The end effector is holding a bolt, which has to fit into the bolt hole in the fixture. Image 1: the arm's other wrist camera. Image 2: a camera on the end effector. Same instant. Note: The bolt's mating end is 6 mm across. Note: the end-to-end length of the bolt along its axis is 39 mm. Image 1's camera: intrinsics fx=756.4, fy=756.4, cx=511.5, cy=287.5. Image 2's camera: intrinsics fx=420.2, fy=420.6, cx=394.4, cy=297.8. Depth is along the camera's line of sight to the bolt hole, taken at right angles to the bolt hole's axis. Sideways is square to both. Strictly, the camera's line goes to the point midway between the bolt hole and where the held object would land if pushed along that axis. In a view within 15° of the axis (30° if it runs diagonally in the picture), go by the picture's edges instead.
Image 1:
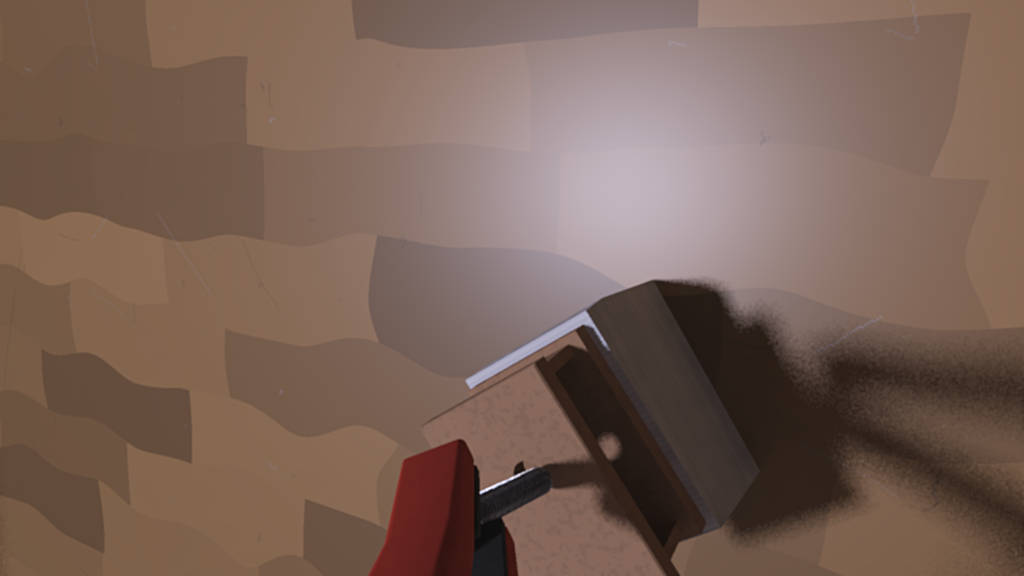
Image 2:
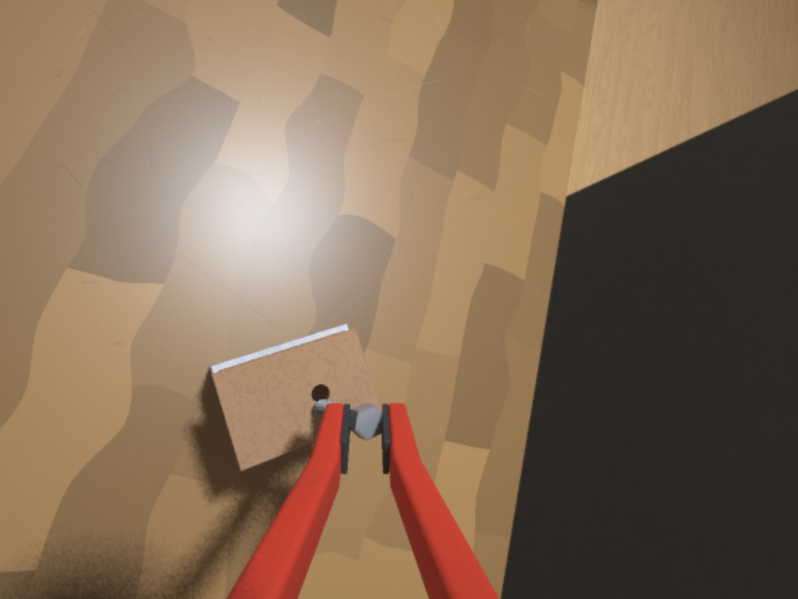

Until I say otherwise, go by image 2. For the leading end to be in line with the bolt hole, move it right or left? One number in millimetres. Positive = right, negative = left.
0
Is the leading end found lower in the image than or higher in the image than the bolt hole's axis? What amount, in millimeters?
5 mm lower
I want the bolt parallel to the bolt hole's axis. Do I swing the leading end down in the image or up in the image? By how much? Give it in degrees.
0°
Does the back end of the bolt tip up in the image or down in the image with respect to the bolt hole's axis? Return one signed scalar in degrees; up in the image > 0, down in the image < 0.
0
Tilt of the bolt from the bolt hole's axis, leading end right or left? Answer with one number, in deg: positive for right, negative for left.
-14
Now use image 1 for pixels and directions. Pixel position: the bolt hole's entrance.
(528, 476)
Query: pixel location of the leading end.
(541, 480)
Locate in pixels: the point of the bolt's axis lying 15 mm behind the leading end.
(505, 497)
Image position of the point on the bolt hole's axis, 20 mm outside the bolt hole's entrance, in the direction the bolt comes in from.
(484, 523)
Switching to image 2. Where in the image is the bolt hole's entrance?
(320, 393)
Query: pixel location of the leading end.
(321, 407)
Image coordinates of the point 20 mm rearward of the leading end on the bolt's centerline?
(344, 414)
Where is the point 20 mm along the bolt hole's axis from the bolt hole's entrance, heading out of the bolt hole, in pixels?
(328, 400)
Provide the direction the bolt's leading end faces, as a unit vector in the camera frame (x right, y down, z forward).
[-0.53, 0.10, 0.84]
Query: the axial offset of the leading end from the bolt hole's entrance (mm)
3
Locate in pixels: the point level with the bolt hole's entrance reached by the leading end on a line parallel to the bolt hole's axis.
(321, 406)
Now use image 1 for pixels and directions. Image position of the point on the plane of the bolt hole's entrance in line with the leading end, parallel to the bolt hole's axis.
(546, 474)
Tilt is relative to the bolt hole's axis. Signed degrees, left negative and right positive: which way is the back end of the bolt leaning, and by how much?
-12°
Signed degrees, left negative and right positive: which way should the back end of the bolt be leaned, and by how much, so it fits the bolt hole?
+12°
